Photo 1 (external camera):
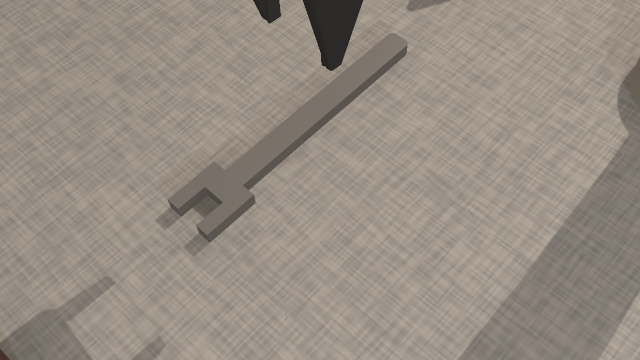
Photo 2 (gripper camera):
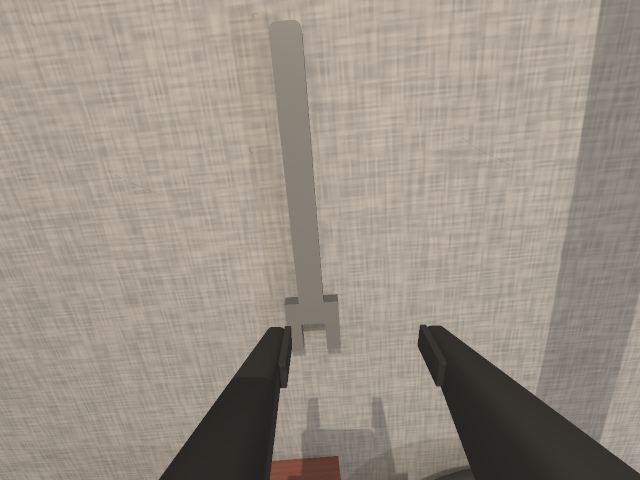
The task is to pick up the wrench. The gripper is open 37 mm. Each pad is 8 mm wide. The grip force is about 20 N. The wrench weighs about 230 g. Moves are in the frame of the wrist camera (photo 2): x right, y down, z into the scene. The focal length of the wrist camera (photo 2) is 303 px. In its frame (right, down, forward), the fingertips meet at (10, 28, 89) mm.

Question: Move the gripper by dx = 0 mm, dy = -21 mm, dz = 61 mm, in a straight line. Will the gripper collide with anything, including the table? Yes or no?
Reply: No

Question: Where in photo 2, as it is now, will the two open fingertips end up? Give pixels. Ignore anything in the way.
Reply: (302, 253) and (377, 252)
